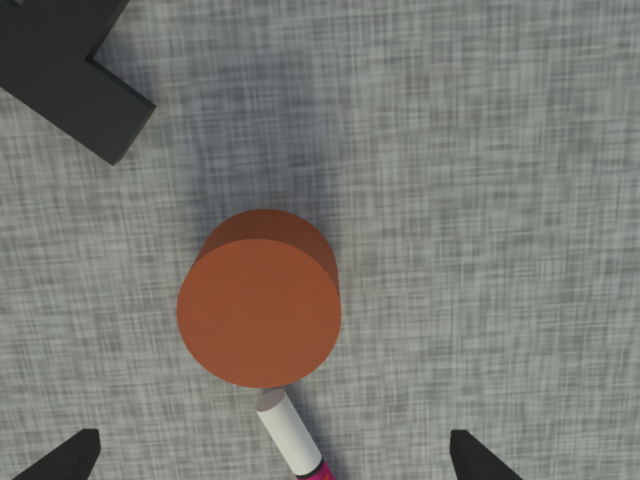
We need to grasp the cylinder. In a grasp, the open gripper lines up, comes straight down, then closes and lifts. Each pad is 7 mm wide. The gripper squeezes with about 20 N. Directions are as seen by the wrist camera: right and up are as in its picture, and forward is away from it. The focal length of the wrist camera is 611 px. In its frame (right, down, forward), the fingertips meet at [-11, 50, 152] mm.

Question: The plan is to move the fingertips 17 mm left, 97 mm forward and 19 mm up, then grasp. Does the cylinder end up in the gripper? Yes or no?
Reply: Yes

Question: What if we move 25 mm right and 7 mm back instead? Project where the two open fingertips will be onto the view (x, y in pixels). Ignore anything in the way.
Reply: [196, 449] and [563, 450]

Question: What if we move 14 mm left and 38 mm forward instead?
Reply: [100, 399] and [380, 399]

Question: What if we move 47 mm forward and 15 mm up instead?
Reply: [152, 346] and [419, 347]

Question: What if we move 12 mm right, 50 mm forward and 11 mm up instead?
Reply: [192, 356] and [455, 357]

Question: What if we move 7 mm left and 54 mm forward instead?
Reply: [135, 387] and [393, 387]

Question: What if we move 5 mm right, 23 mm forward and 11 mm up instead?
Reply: [144, 376] and [448, 377]
